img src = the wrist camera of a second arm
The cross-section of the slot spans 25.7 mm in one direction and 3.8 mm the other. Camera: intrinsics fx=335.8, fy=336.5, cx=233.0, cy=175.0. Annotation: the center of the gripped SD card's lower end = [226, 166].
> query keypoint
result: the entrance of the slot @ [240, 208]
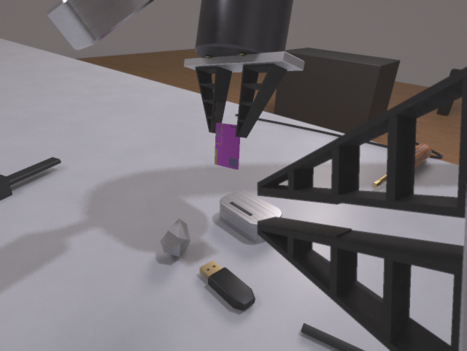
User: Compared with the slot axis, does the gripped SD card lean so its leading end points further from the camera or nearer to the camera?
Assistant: Nearer

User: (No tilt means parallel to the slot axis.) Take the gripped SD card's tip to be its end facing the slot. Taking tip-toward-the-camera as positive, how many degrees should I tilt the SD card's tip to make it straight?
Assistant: -15 degrees

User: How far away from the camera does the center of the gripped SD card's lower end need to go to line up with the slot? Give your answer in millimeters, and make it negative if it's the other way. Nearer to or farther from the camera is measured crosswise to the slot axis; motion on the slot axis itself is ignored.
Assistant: 10.4

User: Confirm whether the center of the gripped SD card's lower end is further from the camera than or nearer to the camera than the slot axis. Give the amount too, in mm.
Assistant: 10.4 mm nearer

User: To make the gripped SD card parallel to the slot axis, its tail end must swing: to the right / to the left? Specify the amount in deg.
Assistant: 1° right

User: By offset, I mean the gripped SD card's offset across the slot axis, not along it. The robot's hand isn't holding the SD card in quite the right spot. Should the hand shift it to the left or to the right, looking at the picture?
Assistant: It should shift it to the right.

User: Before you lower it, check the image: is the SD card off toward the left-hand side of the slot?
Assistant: Yes

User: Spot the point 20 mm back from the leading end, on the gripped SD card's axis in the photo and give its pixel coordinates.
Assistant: [227, 140]

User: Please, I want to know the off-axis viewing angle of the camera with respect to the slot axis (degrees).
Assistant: 57

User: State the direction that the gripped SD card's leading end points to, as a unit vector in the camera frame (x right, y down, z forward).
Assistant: [-0.05, 0.97, 0.22]

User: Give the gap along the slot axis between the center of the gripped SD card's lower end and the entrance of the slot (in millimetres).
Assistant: 43.2

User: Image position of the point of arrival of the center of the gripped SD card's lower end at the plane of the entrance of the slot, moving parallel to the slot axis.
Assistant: [223, 214]
